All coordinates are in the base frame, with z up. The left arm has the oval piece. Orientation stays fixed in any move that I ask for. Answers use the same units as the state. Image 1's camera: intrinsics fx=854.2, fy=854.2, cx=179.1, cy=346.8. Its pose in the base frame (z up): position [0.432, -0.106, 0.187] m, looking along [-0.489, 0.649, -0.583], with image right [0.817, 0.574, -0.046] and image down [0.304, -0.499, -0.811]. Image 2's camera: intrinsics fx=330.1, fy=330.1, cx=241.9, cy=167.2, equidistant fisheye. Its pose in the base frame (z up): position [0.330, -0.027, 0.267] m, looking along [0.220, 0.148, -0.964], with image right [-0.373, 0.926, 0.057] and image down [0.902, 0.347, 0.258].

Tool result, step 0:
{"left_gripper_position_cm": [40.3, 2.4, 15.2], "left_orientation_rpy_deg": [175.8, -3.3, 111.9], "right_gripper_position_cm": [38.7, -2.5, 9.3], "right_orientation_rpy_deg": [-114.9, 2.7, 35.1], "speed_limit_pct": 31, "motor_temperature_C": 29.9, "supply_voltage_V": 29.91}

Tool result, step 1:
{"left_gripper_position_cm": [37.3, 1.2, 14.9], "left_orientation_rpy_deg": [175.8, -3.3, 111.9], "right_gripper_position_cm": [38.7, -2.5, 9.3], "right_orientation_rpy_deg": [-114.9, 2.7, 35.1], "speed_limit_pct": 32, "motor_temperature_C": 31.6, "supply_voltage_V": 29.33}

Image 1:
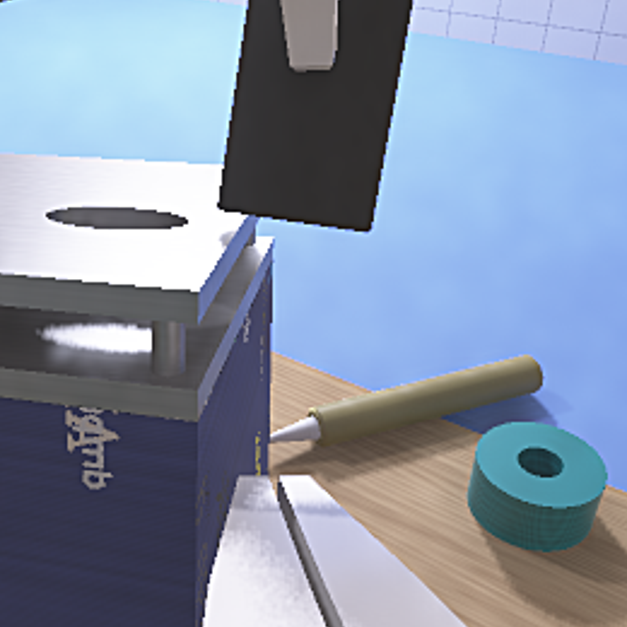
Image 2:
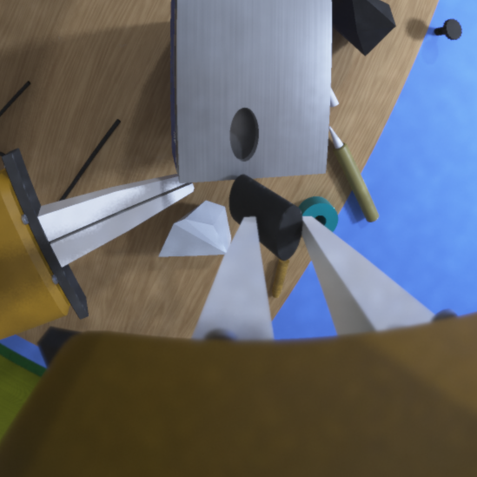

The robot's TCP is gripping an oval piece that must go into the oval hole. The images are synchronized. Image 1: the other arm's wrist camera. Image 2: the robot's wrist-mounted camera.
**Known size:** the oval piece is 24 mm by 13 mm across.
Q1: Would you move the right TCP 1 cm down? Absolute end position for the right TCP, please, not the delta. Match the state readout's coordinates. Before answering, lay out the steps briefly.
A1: Now at [38.7, -2.5, 9.3]
Move by [0.0, 0.0, -1.0]
x: 38.7 + 0.0 = 38.7
y: -2.5 + 0.0 = -2.5
z: 9.3 - 1.0 = 8.3
Answer: [38.7, -2.5, 8.3]
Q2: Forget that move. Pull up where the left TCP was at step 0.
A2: [40.3, 2.4, 15.2]
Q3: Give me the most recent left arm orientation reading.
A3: [175.8, -3.3, 111.9]
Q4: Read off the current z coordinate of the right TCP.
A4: 9.3 cm
